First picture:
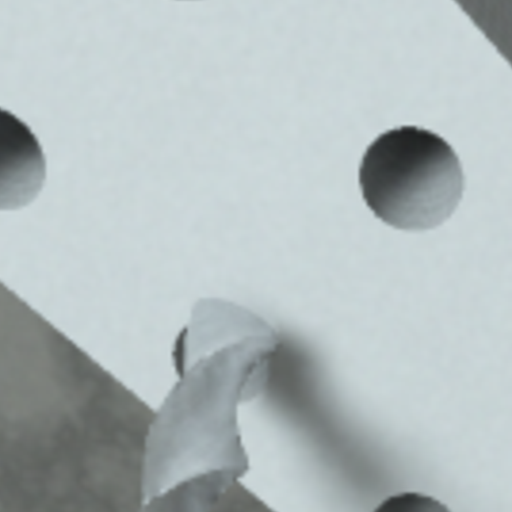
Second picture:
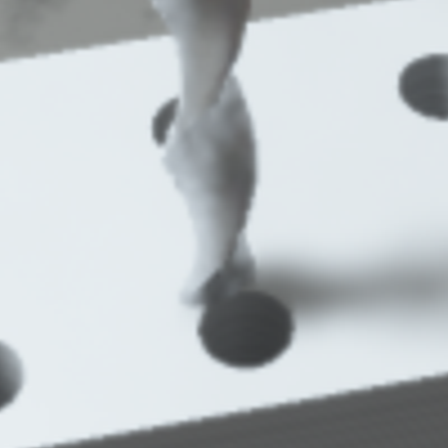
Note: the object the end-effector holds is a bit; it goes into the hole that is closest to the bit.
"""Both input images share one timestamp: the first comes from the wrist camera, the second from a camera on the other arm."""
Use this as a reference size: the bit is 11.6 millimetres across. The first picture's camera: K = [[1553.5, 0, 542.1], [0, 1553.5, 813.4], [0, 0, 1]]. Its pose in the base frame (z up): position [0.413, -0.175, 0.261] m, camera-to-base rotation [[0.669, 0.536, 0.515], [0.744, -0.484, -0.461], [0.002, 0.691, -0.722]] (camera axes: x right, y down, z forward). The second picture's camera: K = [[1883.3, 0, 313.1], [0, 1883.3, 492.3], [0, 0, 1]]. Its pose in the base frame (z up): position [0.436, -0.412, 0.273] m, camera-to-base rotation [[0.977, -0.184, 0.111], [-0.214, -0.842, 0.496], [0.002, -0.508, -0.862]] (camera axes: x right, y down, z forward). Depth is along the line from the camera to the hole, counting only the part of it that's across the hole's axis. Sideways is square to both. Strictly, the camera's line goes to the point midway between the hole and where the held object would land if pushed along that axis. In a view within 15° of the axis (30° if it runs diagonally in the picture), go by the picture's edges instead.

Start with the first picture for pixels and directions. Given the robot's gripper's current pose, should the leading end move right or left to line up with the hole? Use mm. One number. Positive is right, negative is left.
-1
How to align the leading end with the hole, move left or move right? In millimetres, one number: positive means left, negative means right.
1
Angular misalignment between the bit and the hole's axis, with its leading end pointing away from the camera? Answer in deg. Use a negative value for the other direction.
0.0
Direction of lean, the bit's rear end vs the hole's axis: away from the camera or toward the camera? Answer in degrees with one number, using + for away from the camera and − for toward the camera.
0.0
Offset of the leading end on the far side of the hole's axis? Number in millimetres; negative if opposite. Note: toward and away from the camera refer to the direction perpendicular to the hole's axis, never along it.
-7
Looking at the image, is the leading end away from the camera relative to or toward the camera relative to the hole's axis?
Toward
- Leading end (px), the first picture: x=237, y=325
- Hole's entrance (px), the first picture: x=221, y=361
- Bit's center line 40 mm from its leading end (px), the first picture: x=185, y=496
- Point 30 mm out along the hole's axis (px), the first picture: x=183, y=485
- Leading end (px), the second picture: x=218, y=283
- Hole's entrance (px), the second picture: x=246, y=329
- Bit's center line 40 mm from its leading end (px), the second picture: x=203, y=68
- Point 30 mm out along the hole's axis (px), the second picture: x=238, y=178
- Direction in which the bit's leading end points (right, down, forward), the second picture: [0.00, 0.51, 0.86]
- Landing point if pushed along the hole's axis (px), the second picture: x=218, y=293
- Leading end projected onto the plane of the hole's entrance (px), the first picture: x=239, y=317
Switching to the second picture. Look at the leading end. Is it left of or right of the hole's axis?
Left
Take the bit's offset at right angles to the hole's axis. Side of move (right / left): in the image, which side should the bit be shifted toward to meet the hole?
Right
